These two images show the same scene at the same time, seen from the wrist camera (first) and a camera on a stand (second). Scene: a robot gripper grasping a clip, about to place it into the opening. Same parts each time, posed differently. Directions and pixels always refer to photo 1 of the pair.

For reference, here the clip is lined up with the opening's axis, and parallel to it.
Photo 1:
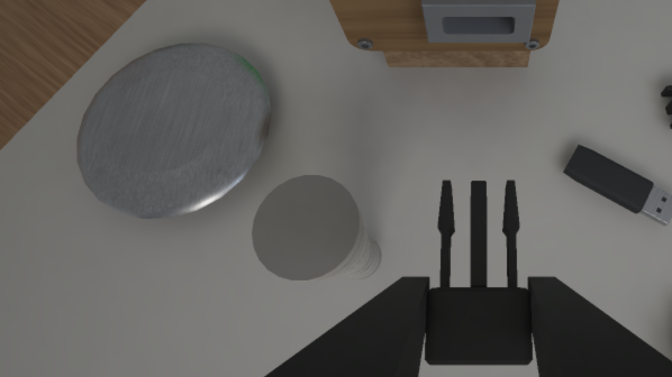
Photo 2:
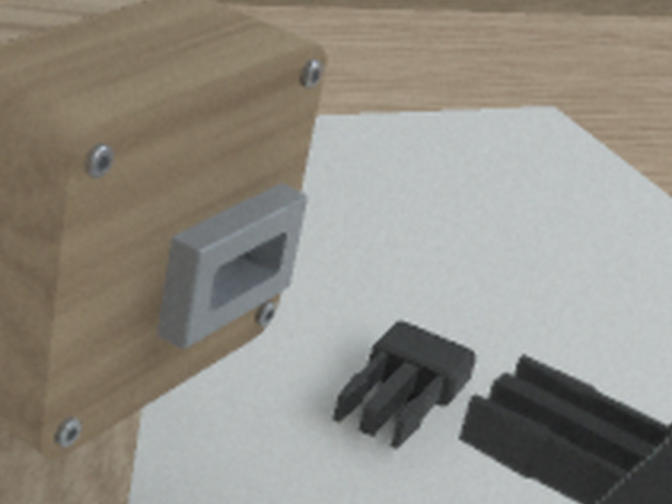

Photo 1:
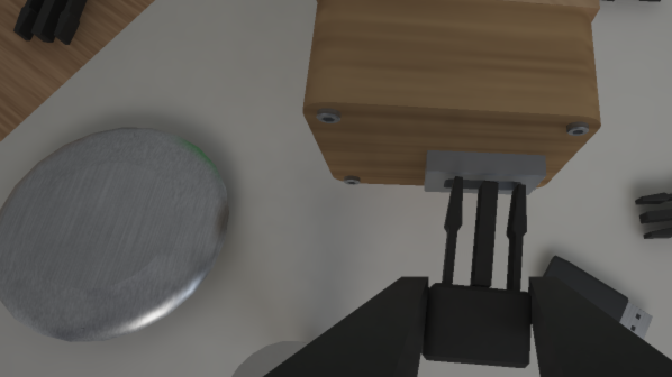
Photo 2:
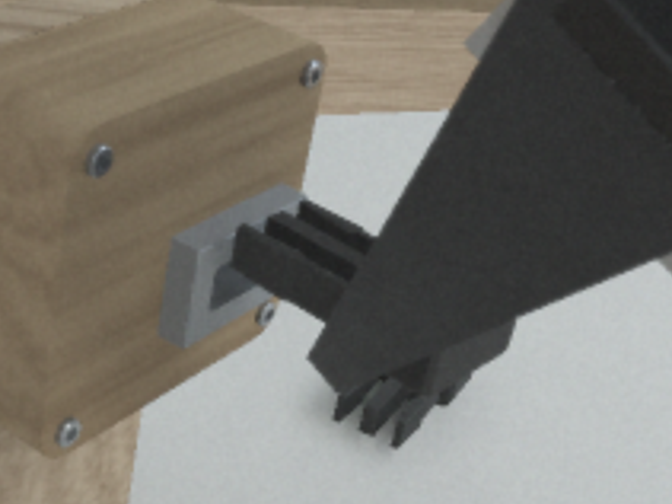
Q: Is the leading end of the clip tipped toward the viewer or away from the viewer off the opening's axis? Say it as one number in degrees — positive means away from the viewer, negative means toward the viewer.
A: 0

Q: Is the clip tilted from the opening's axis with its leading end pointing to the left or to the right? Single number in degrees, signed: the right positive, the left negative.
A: 5
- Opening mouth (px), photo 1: (482, 184)
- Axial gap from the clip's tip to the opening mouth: 2 mm

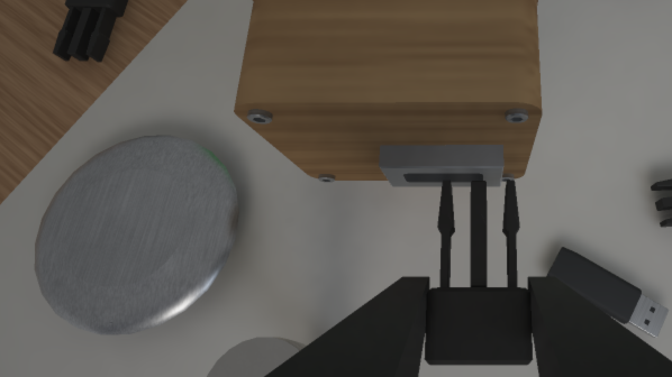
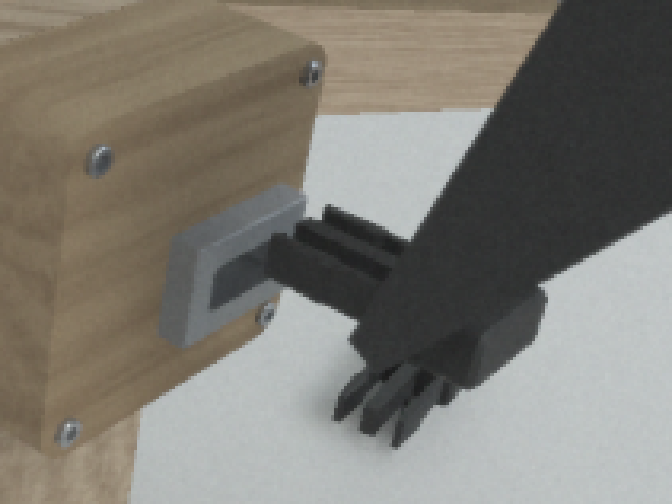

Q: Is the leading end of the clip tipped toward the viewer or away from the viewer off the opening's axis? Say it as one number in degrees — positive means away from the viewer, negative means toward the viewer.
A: 1

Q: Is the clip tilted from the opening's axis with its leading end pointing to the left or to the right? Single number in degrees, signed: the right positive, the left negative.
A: 0
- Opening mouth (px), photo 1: (443, 178)
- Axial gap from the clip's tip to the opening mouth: 3 mm

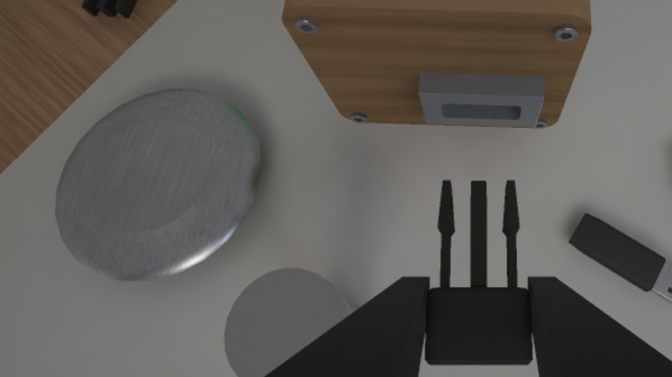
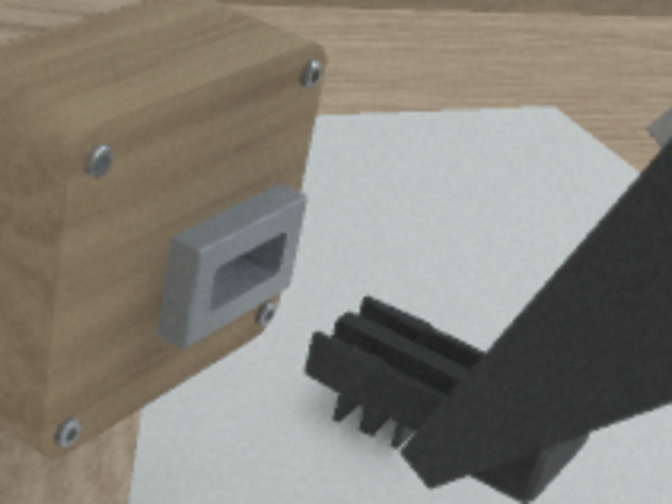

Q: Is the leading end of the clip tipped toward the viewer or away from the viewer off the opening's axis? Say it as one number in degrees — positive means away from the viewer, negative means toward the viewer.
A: -1

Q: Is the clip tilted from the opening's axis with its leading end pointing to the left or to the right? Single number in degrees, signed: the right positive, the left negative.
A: -2
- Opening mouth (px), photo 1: (481, 112)
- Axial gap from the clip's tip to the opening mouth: 19 mm
